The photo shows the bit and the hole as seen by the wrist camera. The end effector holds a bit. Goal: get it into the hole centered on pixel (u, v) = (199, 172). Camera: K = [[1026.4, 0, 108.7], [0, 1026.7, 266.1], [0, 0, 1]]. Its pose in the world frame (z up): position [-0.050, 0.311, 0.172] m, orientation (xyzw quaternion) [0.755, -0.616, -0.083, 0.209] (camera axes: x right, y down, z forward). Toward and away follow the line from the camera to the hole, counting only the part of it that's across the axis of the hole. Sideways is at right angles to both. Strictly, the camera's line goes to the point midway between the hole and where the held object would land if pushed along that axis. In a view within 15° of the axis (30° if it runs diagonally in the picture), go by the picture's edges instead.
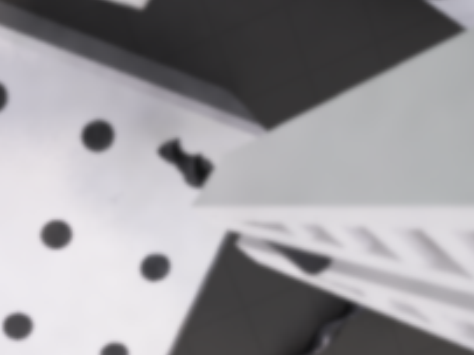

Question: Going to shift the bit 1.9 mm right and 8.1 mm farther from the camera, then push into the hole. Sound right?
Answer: No. Swing the bit's rear end 7.9° left, pivoting on its leading end. Then make that move, and slide it straight in.
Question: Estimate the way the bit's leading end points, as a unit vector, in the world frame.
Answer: [-0.11, 0.08, -0.99]
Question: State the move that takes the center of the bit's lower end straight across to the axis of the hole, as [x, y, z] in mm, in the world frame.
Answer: [-4.4, -7.0, 0.0]
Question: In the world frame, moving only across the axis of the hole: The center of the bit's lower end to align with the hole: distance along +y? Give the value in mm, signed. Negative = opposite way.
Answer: -7.0
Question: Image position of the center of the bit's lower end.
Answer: (168, 146)
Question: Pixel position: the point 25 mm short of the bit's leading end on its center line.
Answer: (224, 188)
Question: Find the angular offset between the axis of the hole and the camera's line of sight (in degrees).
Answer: 23.3
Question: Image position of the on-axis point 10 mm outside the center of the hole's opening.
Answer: (213, 195)
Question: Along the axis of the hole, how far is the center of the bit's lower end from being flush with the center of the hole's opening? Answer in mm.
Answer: 4.2 mm
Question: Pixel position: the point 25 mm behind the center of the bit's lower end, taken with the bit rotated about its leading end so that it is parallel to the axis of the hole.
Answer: (204, 207)
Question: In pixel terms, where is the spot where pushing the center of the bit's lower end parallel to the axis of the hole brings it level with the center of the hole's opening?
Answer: (163, 138)
